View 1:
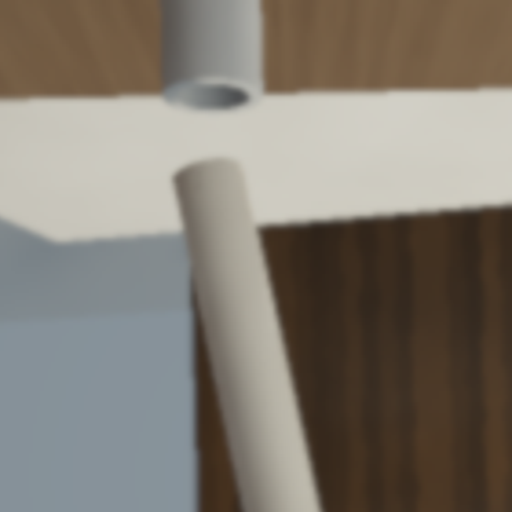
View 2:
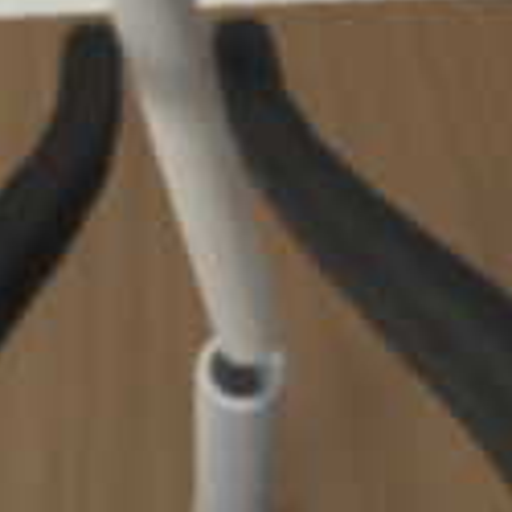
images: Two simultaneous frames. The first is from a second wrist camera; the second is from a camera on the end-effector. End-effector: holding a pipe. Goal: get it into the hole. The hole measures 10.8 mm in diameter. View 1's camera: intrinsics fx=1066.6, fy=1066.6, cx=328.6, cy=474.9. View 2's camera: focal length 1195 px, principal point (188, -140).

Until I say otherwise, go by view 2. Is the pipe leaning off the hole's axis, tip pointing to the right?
yes
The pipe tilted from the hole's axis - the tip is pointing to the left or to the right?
right
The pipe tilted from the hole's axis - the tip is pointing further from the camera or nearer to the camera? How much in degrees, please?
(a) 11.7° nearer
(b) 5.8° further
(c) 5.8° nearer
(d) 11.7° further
b
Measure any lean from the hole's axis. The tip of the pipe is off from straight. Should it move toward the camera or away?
toward
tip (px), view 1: (207, 172)
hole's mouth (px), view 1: (212, 97)
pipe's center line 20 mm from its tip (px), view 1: (236, 307)
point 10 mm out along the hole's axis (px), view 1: (214, 166)
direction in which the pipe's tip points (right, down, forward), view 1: [-0.22, -0.97, 0.07]
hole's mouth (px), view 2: (240, 368)
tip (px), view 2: (249, 334)
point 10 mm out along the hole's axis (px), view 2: (242, 332)
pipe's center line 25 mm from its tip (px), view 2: (224, 247)
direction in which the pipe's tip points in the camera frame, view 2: [0.18, 0.76, 0.63]
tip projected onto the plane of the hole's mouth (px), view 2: (247, 375)
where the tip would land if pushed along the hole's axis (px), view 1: (205, 94)
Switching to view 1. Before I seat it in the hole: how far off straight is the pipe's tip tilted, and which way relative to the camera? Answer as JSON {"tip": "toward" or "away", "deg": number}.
{"tip": "away", "deg": 5.0}
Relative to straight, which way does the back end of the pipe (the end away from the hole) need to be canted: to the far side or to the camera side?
Far side
